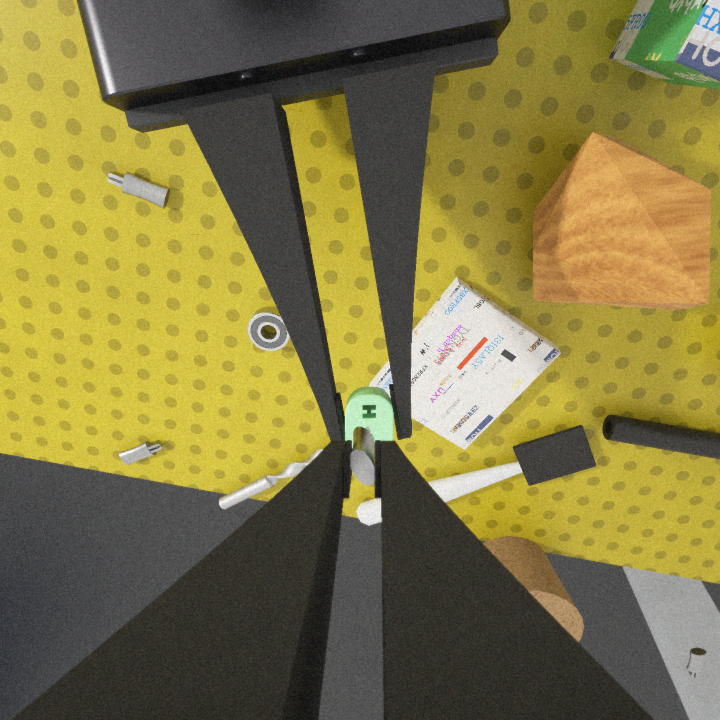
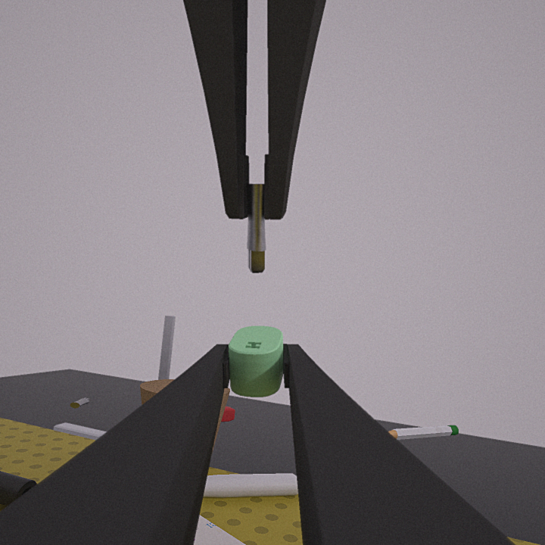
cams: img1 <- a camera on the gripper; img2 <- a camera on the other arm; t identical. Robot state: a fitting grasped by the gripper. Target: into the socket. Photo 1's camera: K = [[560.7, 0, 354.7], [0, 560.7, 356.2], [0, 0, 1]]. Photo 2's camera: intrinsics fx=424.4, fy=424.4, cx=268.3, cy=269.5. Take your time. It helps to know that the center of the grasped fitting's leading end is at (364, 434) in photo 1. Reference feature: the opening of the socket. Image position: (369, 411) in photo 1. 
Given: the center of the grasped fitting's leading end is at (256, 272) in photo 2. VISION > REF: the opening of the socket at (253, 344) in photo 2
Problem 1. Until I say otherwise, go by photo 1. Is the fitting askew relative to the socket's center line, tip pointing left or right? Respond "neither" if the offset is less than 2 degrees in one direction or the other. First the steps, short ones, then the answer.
Tip at (364, 434)
20 mm back along its center line: (363, 456)
If it were straight, that would be at (364, 453)
The difference has a component of 1.0 px left
At about 3.61 px/mm, that's 1.0 / 3.61 = 0.3 mm
Its rear end leans asin(0.3 / 20) = 1° that way, so its tip points right
Final answer: neither

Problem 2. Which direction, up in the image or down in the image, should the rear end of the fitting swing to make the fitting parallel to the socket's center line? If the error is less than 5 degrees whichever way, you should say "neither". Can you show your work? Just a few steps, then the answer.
Tip at (364, 434)
20 mm back along its center line: (363, 456)
If it were straight, that would be at (364, 453)
The difference has a component of 3.4 px down in the image
At about 3.49 px/mm, that's 3.4 / 3.49 = 1.0 mm
Its rear end leans asin(1.0 / 20) = 3° that way, so its tip points up in the image
Final answer: neither

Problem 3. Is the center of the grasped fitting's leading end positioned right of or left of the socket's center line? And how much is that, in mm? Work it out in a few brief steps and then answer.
Tip at (364, 434), socket at (369, 411)
Gap along the axis ≈ 24.9 mm
Pushed straight in, it lands at (365, 415)
Its miss has a component of 3.8 px left
Scale that way ≈ 2.81 px/mm
Offset = 3.8 / 2.81 = 1.4 mm
Final answer: 1.4 mm left

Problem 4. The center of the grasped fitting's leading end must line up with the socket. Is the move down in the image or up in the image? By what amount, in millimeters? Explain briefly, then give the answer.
Tip at (364, 434), socket at (369, 411)
Gap along the axis ≈ 24.9 mm
Pushed straight in, it lands at (365, 415)
Its miss has a component of 3.6 px down in the image
Scale that way ≈ 2.74 px/mm
Offset = 3.6 / 2.74 = 1.3 mm
Final answer: 1.3 mm up

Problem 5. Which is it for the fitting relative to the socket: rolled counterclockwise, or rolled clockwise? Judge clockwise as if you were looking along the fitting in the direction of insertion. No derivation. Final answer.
counterclockwise

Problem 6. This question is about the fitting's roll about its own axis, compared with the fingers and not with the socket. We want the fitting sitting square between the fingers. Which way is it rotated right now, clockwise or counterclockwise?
Right now it's rotated counterclockwise, by 25°.

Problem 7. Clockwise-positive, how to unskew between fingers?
+25°
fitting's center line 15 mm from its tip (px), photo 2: (256, 225)
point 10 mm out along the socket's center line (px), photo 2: (252, 316)
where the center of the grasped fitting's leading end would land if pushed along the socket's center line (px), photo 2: (258, 343)
